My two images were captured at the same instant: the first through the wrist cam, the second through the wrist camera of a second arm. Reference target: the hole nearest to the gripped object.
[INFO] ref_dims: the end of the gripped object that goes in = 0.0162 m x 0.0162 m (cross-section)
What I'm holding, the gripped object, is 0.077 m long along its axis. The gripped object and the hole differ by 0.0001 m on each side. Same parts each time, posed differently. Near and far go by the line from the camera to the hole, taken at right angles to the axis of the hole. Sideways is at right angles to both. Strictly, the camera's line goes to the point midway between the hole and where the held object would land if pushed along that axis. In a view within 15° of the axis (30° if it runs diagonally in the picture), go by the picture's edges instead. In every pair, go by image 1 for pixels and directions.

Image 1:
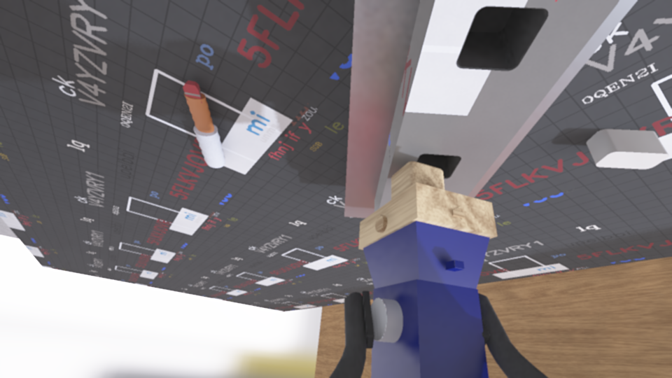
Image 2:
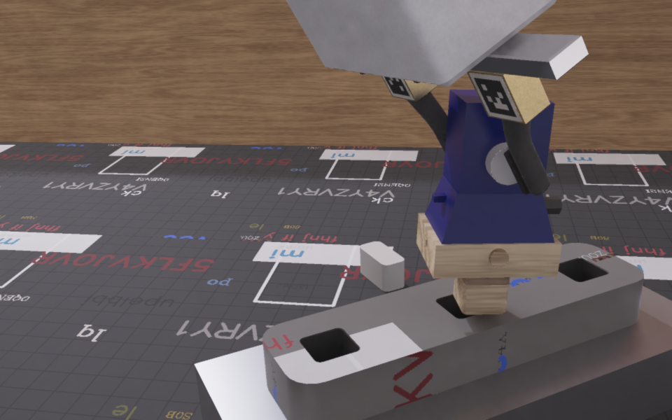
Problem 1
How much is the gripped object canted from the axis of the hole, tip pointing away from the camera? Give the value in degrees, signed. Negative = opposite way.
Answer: -4
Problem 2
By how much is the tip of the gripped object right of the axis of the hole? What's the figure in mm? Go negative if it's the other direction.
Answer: -8.0
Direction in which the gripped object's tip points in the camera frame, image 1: [0.09, -0.89, 0.45]

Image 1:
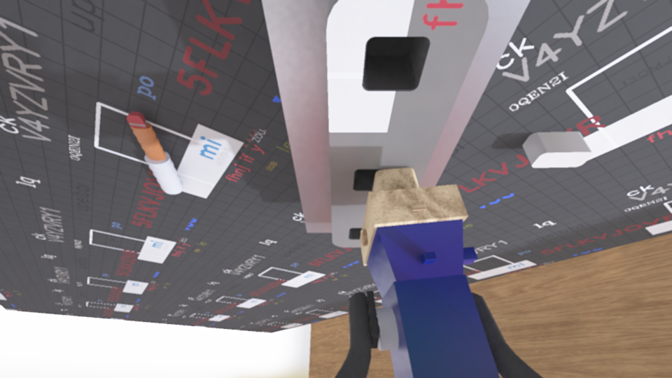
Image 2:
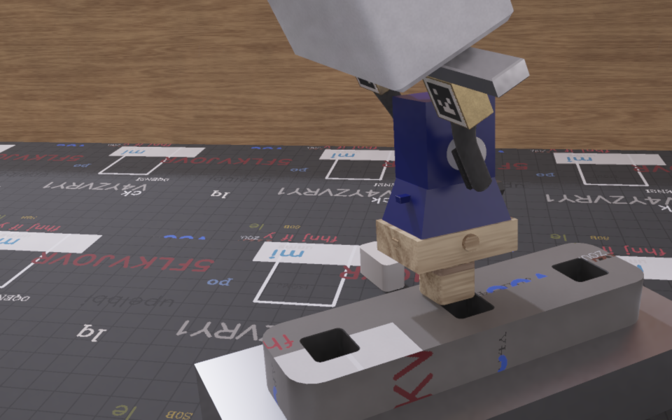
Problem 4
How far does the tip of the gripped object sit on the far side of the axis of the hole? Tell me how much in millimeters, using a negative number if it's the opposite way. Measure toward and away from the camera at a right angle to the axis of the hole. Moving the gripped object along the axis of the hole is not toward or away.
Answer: -1.2
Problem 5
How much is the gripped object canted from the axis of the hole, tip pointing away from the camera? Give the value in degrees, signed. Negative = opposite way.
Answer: -3
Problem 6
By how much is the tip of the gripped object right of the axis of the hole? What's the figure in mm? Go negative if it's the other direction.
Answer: 8.4
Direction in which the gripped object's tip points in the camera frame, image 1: [-0.10, -0.84, 0.53]

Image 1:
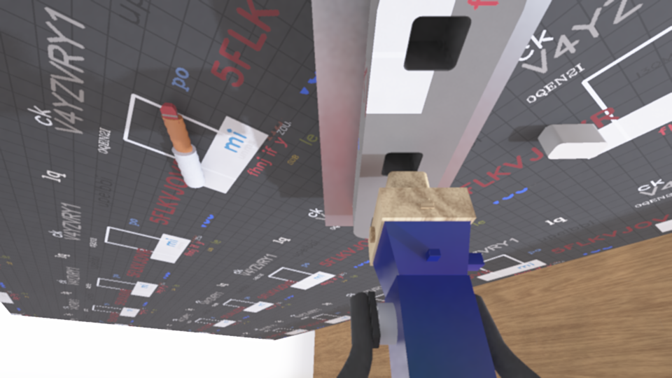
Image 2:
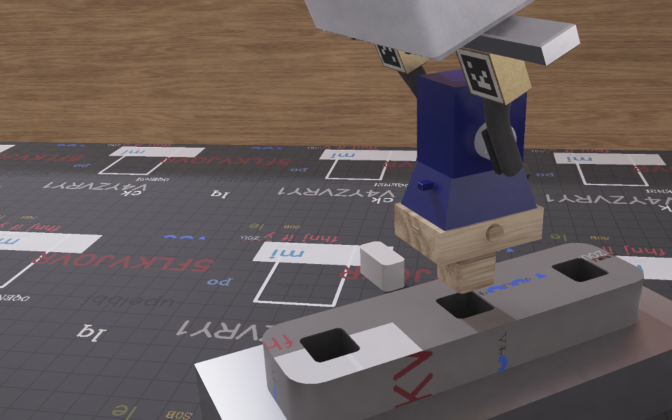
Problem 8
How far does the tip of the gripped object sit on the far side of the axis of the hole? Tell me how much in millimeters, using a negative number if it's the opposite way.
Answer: 0.0
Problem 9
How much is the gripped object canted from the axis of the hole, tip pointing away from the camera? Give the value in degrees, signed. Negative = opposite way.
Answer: 0
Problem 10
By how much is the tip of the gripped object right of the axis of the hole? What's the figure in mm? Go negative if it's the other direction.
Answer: 0.0
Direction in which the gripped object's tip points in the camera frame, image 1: [0.00, -0.82, 0.58]

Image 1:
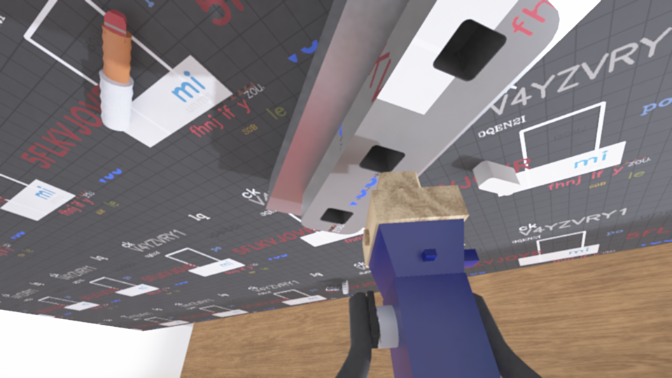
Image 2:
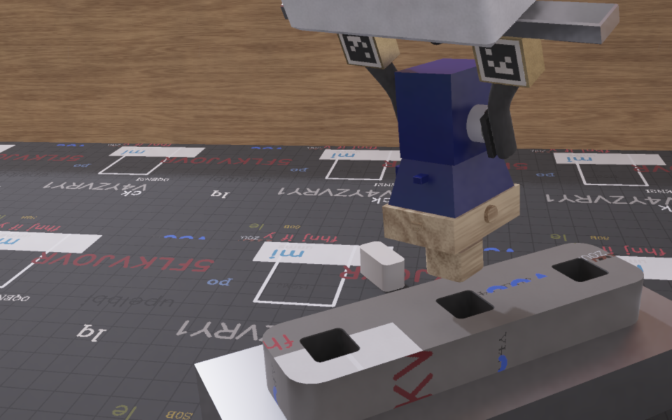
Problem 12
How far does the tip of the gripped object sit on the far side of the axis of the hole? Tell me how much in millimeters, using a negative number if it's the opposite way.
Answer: 1.5
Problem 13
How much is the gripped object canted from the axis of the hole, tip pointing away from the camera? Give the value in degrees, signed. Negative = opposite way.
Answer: -1
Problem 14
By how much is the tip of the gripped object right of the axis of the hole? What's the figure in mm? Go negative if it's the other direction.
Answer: 4.7
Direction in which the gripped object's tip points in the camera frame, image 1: [-0.07, -0.82, 0.57]

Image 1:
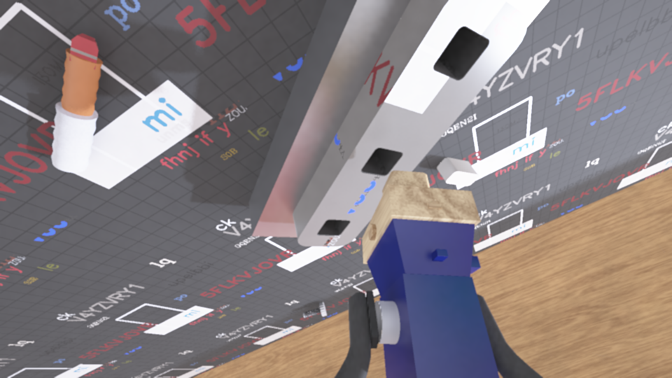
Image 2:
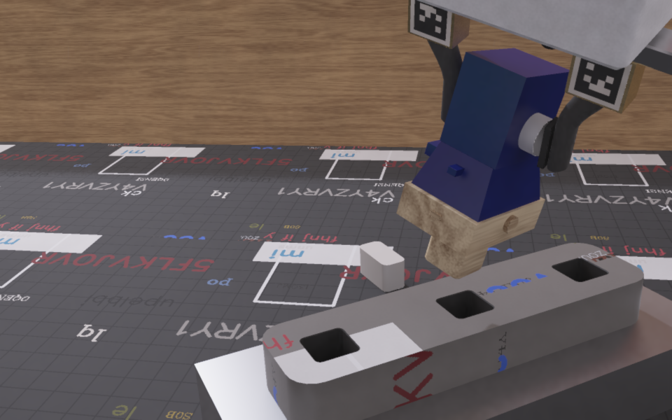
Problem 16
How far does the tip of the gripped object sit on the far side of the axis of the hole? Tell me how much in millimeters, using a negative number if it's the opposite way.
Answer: -3.6
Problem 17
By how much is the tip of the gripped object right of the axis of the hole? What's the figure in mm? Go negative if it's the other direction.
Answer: 4.7
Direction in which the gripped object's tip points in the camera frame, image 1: [0.00, -0.82, 0.58]

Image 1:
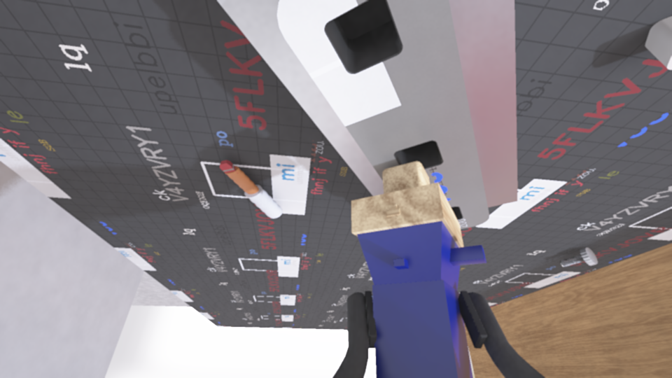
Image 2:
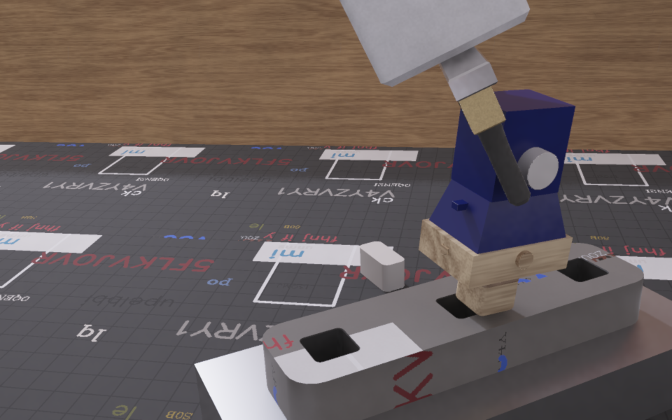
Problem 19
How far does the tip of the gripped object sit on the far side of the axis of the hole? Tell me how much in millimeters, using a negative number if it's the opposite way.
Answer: 4.8
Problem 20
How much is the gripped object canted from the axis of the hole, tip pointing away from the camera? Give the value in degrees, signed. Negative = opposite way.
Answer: -6
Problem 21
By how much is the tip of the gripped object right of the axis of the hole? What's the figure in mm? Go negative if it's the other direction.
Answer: -6.3
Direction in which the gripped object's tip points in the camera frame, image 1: [0.02, -0.89, 0.46]
